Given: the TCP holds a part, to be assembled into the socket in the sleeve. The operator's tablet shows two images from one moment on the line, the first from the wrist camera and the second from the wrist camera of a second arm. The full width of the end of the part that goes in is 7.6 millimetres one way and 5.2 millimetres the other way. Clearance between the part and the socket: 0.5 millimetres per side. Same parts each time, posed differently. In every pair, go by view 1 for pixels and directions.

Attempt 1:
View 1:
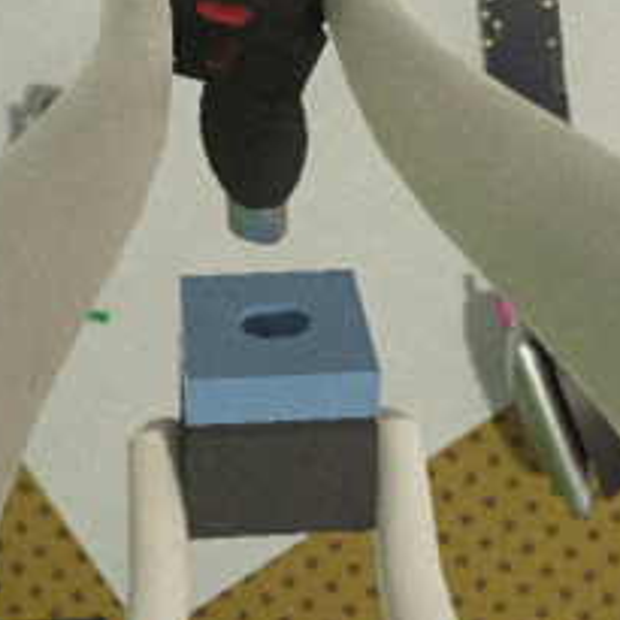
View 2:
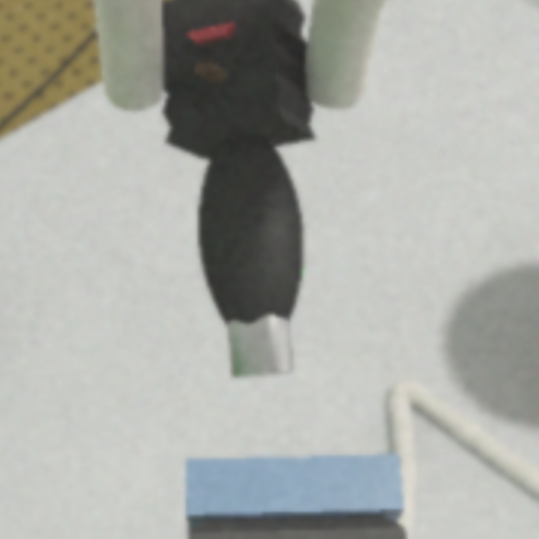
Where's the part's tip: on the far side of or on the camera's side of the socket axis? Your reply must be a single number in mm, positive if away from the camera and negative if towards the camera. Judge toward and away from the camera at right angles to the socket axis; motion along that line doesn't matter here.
-0.4

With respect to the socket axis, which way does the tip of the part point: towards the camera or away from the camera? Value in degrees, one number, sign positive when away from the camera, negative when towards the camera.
17

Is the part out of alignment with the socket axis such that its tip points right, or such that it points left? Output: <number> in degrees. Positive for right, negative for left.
2

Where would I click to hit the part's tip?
(257, 226)

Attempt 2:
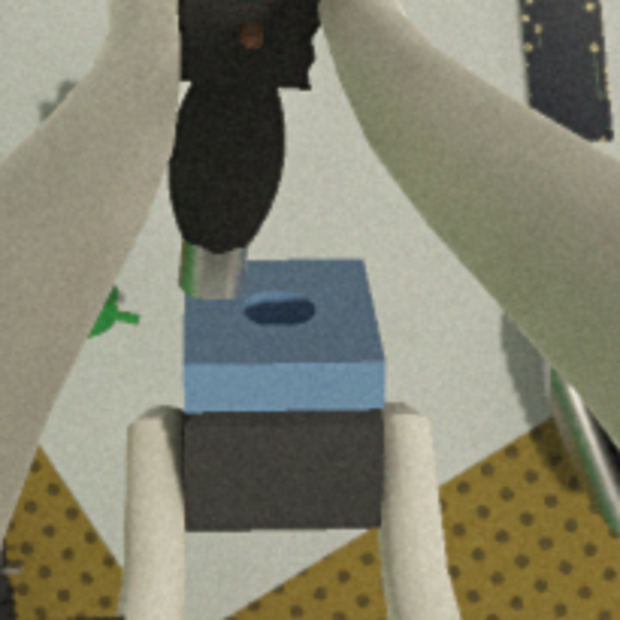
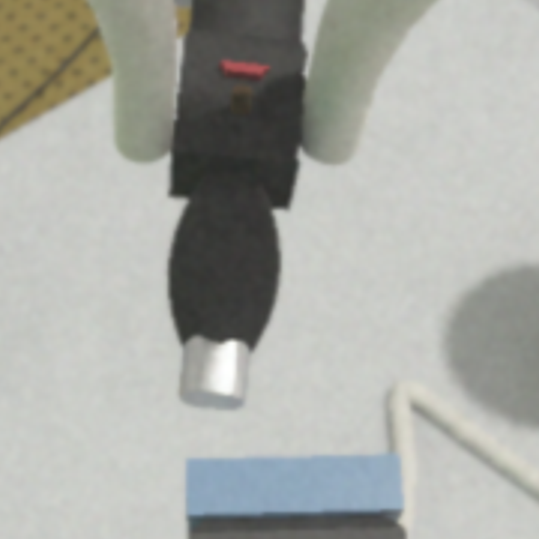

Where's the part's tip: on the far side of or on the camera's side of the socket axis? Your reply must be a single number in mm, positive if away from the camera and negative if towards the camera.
-7.2

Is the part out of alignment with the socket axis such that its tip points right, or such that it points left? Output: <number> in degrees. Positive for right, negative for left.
-6

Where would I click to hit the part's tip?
(210, 286)

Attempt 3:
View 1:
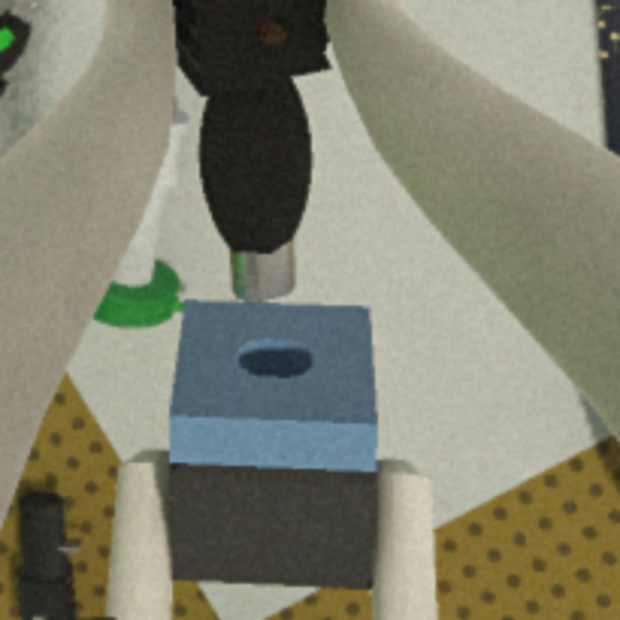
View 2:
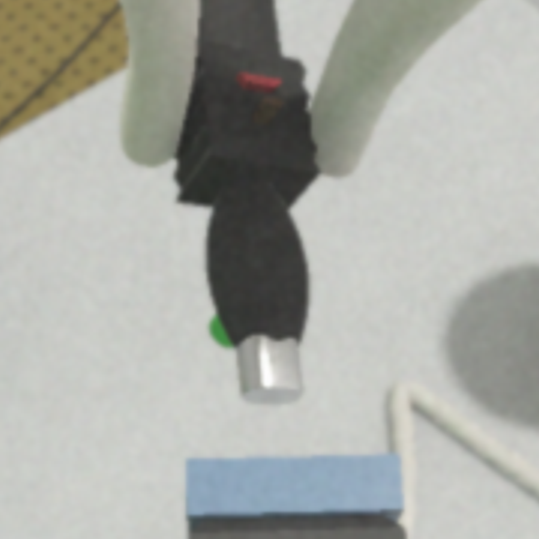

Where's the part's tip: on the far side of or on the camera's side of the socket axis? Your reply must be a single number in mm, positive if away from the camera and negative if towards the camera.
-1.3

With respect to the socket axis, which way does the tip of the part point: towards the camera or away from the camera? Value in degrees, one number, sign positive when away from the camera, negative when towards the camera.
-2

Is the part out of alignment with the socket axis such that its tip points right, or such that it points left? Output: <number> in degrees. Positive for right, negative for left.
4

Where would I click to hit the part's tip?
(264, 287)

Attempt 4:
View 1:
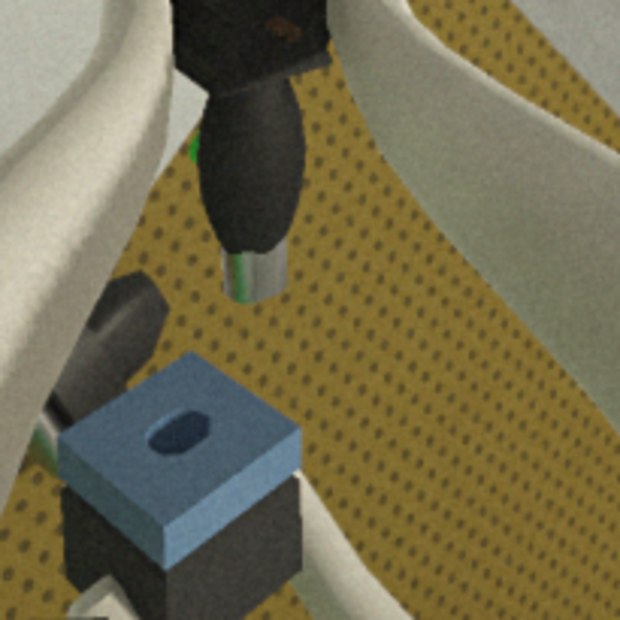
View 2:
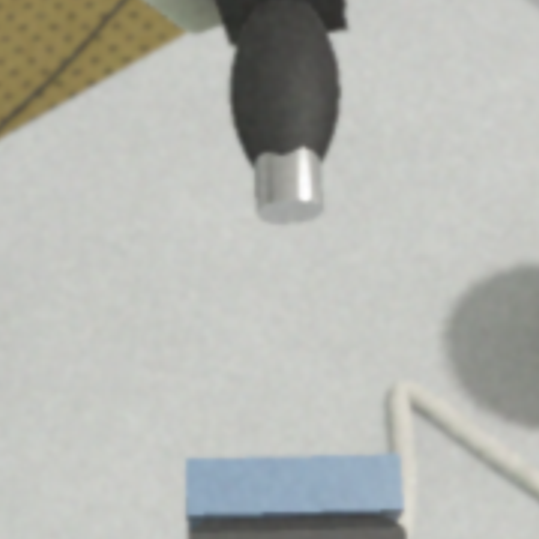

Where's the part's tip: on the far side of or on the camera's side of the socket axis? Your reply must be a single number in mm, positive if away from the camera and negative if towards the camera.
-9.5

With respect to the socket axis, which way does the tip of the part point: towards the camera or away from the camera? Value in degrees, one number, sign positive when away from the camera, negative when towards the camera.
-2

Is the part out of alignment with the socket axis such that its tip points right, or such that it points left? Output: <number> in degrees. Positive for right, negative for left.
1

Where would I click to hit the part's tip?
(255, 287)

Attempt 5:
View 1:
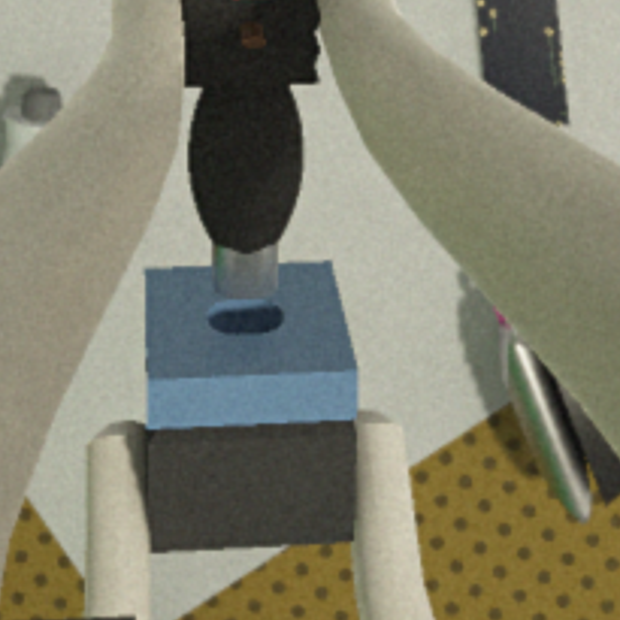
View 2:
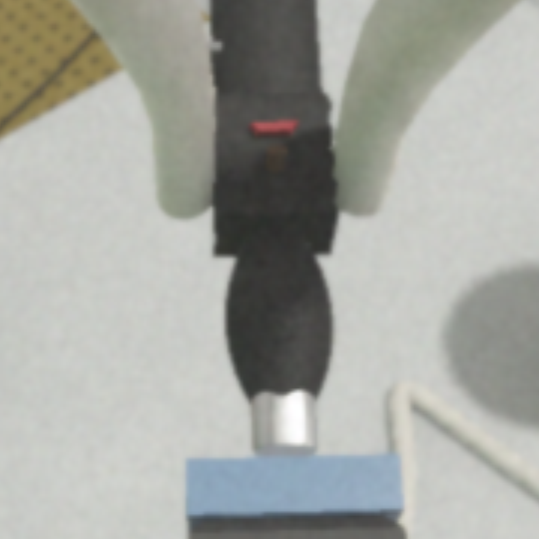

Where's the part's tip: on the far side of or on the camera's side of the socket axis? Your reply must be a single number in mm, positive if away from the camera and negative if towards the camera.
0.0

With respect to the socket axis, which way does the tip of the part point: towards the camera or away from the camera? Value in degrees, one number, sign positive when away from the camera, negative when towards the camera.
0

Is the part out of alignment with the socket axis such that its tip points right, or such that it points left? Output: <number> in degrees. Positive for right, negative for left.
0

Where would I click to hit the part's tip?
(245, 286)

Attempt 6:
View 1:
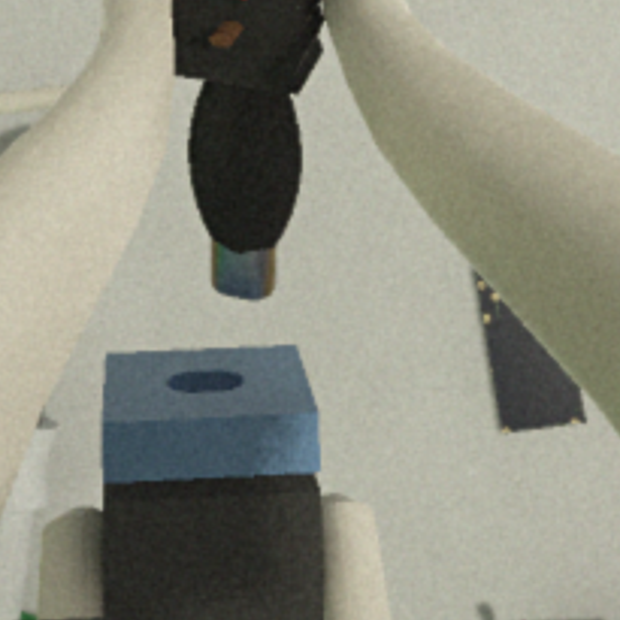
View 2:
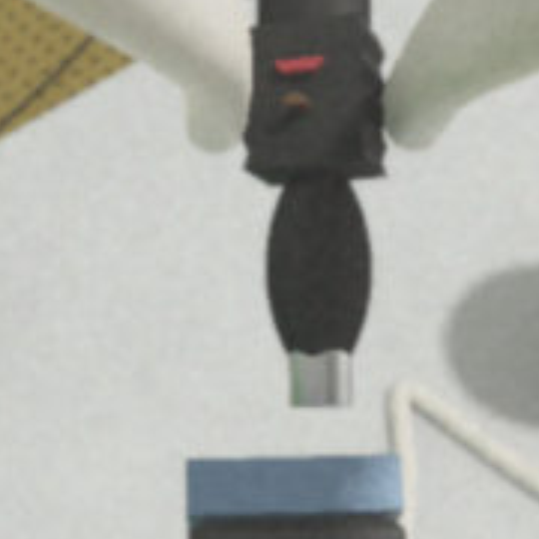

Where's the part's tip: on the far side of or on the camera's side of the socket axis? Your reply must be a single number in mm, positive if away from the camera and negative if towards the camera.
1.8

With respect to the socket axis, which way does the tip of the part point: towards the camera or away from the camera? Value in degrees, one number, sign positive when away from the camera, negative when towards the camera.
18

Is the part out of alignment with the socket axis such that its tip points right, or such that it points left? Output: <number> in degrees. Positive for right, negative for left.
-1

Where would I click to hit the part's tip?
(243, 285)
